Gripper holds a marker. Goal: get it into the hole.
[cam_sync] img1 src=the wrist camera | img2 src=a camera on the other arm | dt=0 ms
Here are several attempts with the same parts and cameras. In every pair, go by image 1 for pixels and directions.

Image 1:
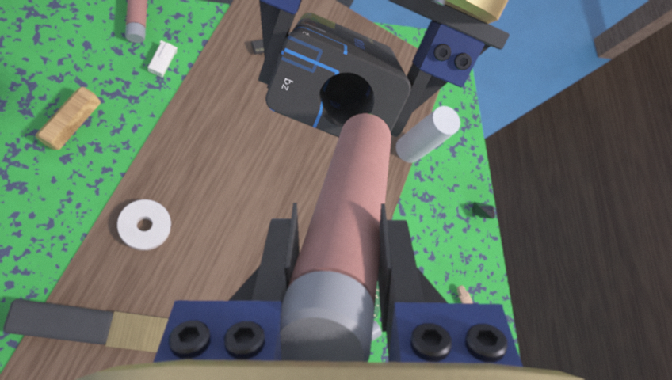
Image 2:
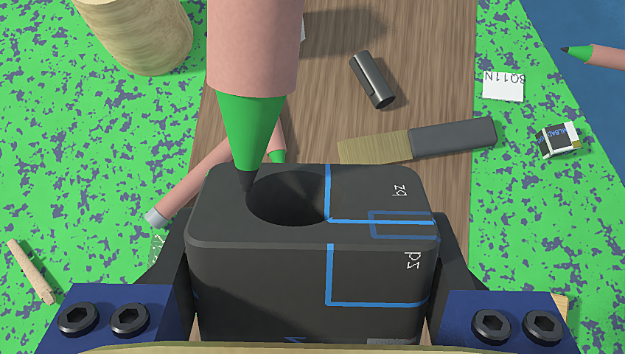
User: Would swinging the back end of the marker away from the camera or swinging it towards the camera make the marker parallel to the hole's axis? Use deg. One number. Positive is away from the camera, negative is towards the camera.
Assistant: -1.8
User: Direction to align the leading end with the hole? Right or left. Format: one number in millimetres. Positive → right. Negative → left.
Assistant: -7.8
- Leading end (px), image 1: (370, 115)
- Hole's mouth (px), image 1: (346, 100)
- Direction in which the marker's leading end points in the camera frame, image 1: [0.13, -0.46, 0.88]

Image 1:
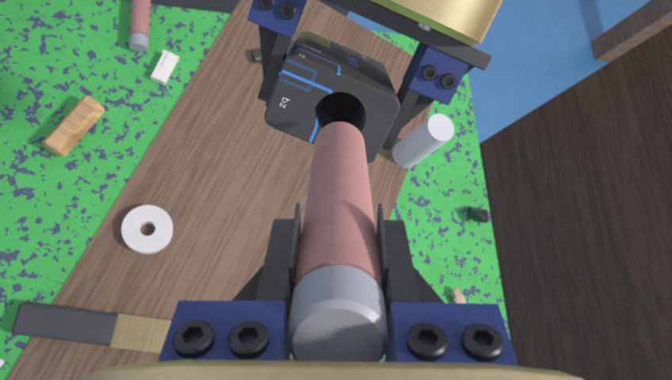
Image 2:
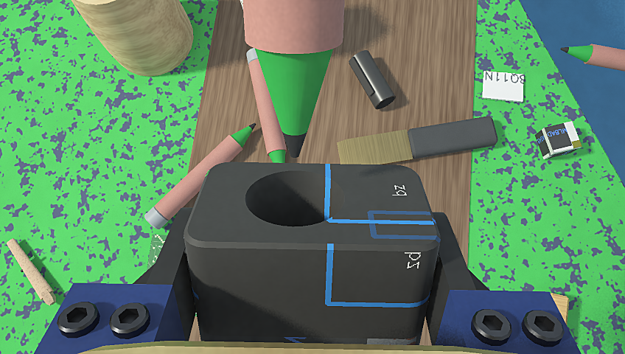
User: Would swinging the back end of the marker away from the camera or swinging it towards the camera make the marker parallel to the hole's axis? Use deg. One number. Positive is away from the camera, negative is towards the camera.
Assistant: 0.0
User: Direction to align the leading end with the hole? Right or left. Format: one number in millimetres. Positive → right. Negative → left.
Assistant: 0.0
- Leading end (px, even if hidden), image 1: (339, 125)
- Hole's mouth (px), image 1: (339, 117)
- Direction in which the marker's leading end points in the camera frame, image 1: [0.01, -0.42, 0.91]

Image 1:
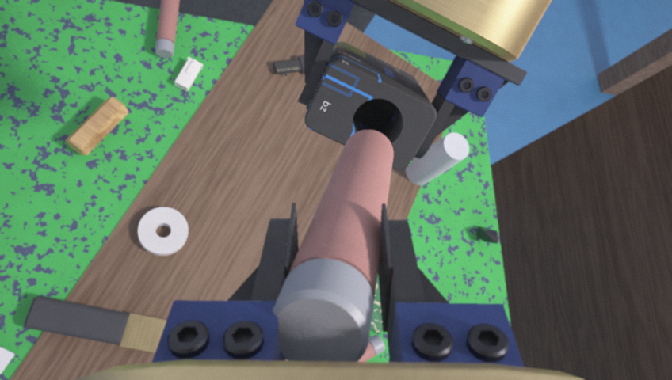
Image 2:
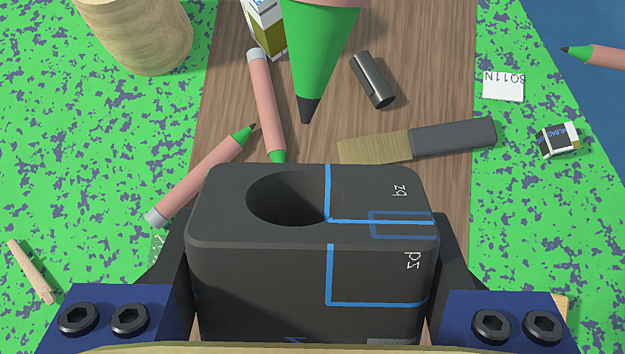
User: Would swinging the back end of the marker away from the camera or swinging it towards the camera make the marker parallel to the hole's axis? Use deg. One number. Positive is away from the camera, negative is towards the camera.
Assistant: 1.4
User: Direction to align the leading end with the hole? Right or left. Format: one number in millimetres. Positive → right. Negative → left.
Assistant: 2.1
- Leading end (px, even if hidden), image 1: (373, 134)
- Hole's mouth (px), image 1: (377, 123)
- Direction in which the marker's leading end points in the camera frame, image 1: [0.15, -0.38, 0.91]

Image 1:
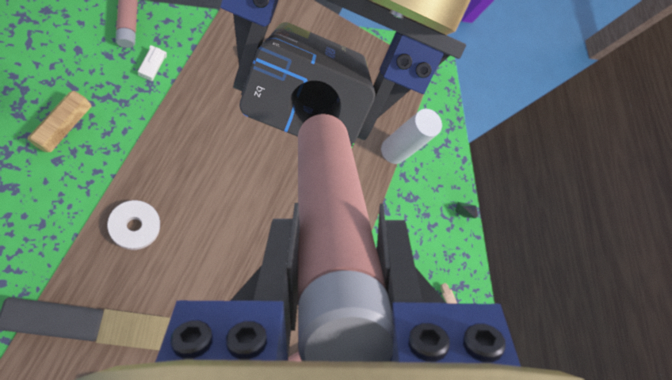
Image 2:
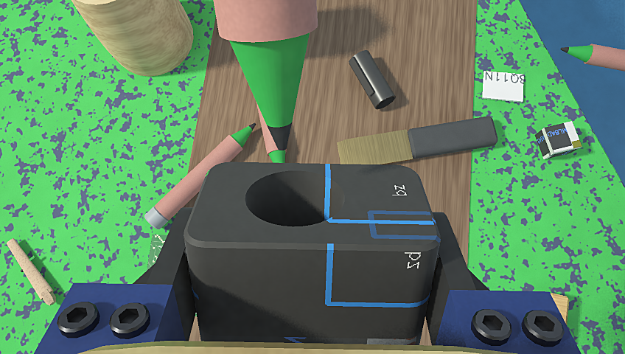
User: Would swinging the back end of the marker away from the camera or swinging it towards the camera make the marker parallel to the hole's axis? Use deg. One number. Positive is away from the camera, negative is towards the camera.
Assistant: -1.9
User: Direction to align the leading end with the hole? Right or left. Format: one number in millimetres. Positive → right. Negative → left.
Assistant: -2.4
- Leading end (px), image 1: (320, 116)
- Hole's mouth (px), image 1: (314, 106)
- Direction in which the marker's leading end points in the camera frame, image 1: [-0.07, -0.46, 0.89]

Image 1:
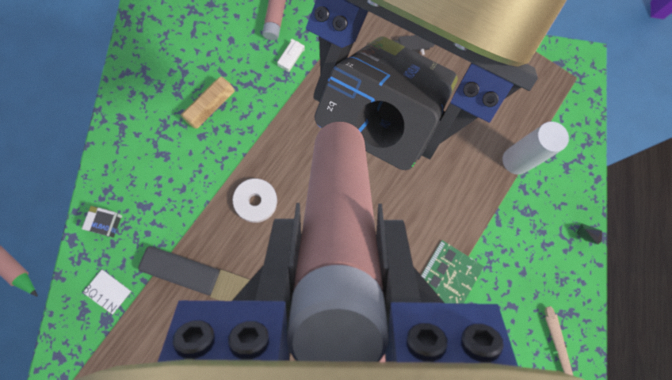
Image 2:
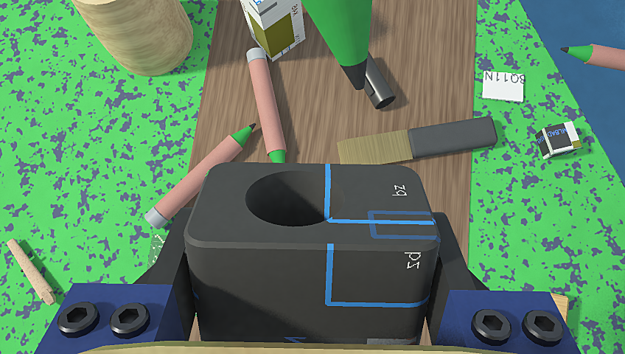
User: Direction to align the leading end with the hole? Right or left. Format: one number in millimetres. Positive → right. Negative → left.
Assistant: 9.2
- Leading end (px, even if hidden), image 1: (339, 125)
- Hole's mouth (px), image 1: (380, 124)
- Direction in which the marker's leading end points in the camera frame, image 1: [0.01, -0.42, 0.91]

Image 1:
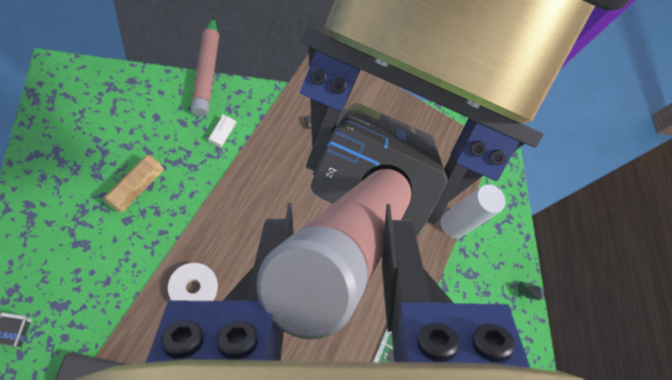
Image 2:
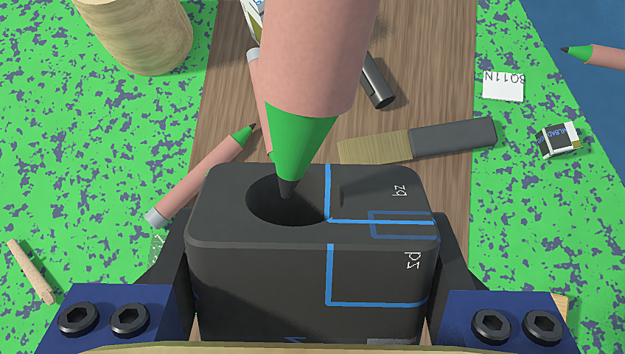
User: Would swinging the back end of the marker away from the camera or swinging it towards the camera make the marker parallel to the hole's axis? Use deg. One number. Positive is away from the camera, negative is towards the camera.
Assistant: 8.1
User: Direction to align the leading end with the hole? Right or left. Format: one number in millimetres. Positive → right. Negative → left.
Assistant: -3.2
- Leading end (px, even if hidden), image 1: (394, 183)
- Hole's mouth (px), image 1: (385, 189)
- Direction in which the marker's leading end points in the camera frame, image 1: [0.23, -0.16, 0.96]
